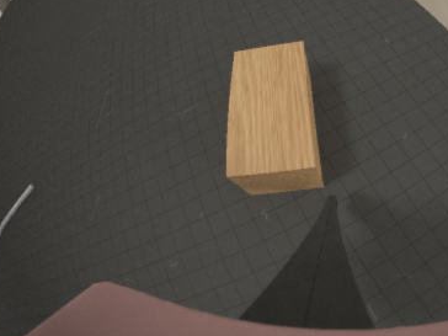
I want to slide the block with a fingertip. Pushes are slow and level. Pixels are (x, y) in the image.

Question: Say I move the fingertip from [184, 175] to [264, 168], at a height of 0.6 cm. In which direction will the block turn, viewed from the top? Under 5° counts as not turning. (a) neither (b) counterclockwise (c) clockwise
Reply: b
